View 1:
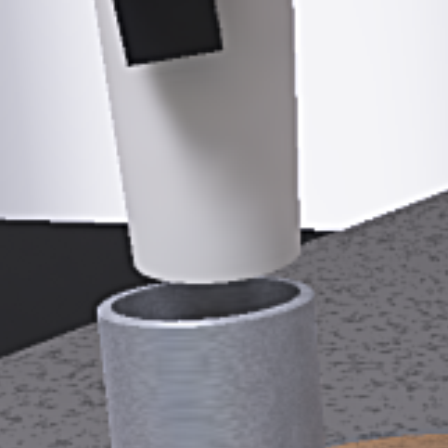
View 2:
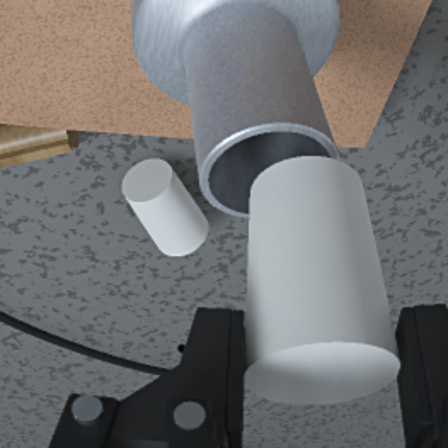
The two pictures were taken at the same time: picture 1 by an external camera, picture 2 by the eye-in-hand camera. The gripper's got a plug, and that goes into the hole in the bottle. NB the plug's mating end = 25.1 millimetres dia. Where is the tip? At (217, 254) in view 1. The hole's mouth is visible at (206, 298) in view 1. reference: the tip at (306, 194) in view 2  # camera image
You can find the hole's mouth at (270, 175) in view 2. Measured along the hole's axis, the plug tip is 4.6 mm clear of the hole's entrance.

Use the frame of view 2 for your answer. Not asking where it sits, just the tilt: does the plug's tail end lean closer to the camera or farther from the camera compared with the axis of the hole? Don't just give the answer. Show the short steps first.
Tip at (306, 194)
30 mm back along its center line: (318, 320)
If it were straight, that would be at (340, 318)
The difference has a component of 2.0 px closer to the camera
At about 2.5 px/mm, that's 2.0 / 2.5 = 0.8 mm
Its tail end leans asin(0.8 / 30) = 2° that way, so its tip points farther from the camera
So: closer

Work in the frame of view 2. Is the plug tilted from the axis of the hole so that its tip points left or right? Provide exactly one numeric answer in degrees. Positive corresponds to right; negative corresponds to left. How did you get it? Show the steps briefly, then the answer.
Tip at (306, 194)
30 mm back along its center line: (318, 320)
If it were straight, that would be at (340, 318)
The difference has a component of 22.8 px left
At about 5.61 px/mm, that's 22.8 / 5.61 = 4.1 mm
Its tail end leans asin(4.1 / 30) = 8° that way, so its tip points right
So: 8

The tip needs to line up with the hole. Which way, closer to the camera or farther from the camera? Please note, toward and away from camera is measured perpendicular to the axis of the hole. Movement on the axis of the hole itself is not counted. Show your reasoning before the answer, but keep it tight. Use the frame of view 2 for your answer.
View 2: tip at (306, 194), hole at (270, 175)
View 1: tip at (217, 254), hole at (206, 298)
Let g be the gap along the axis, d the offset away from view 2's camera, and s the offset to the right in view 2
s ≈ 6.3 mm
In view 2 it looks 5.5 mm out along the axis: 0.76 g + 0.65 d - 0.02 s = 5.5
In view 1 it looks 2.2 mm across the axis (right is positive): 0.99 d - 0.16 s = 2.2
Solving: g = 4.6 mm, d = 3.2 mm
So: closer
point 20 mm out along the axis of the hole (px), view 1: (192, 152)
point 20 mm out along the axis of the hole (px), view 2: (288, 253)
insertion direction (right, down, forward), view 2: [-0.17, -0.61, 0.77]
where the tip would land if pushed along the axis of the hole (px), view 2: (302, 177)
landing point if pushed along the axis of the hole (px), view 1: (220, 286)

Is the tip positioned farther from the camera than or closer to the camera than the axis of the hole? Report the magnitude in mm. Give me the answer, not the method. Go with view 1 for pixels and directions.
farther, 6.8 mm

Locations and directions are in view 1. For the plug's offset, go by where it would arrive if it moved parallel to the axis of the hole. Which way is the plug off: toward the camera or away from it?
Away from the camera, 6.8 mm.
